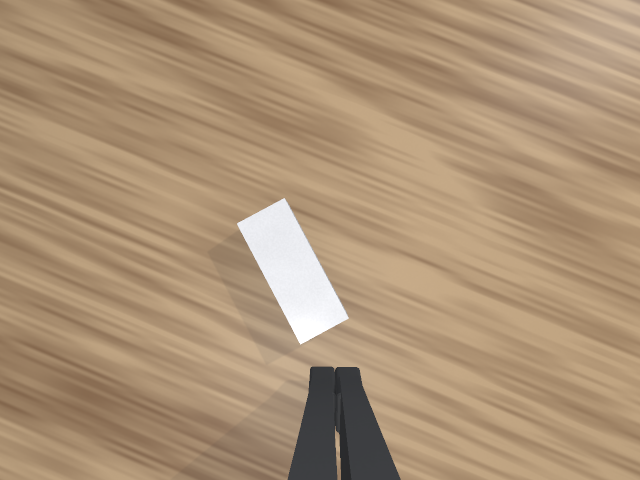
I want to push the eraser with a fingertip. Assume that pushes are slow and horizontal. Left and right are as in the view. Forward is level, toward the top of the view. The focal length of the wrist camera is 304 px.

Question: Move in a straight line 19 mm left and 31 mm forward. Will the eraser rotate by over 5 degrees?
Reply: Yes.

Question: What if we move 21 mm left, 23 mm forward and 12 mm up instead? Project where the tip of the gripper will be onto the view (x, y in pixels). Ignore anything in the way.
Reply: [277, 333]

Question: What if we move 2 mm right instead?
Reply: [338, 384]

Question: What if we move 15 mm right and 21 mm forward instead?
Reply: [372, 331]
